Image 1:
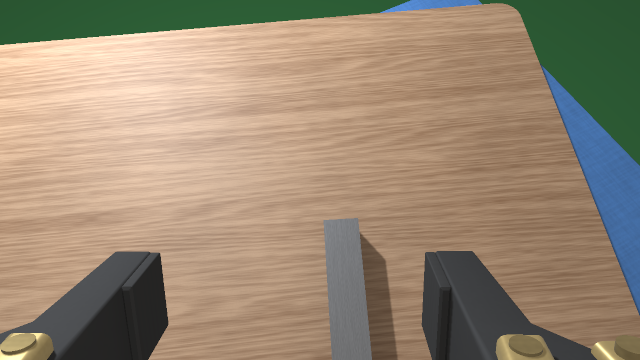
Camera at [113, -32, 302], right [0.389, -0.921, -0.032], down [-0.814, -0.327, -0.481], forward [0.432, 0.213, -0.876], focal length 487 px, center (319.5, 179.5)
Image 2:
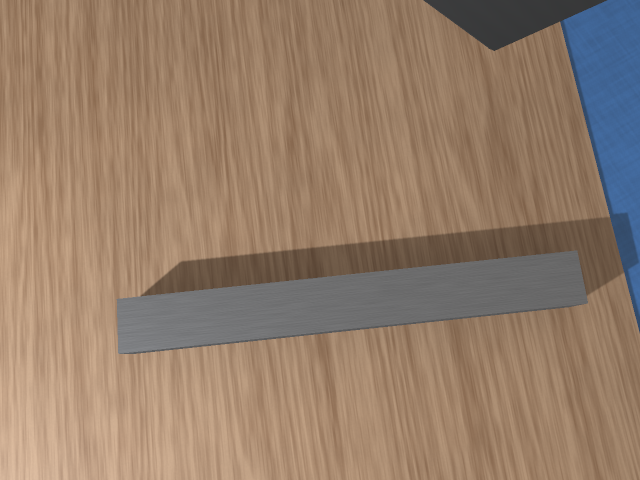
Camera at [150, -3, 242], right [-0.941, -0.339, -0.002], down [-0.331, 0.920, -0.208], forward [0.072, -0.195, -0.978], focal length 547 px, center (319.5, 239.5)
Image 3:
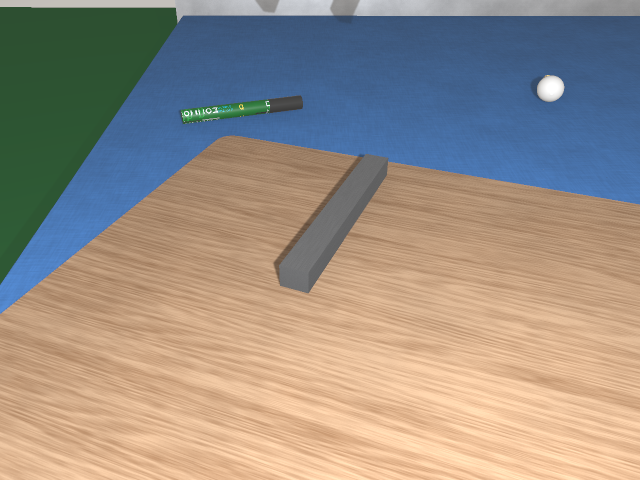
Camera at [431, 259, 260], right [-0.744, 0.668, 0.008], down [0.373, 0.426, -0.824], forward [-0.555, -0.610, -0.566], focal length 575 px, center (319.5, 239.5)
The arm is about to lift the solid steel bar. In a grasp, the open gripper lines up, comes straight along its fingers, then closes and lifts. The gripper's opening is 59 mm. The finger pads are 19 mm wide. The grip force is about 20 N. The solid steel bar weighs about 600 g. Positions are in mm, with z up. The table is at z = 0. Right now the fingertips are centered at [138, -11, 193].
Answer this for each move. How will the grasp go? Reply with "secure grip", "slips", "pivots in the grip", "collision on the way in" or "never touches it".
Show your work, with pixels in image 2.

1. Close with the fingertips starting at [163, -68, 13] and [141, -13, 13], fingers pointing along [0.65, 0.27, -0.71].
Open fingertips: [342, 202] and [349, 340]
Their height above the table: 13 mm
Way in: clear.
The fingers overlap it by 17 mm from their tips.
Width at the pads: 22 mm
Once gripped, the pads press on it head-on.
Weight: about 600 g
Center of mass: [350, 303]
The pads can hold that.
Answer: secure grip
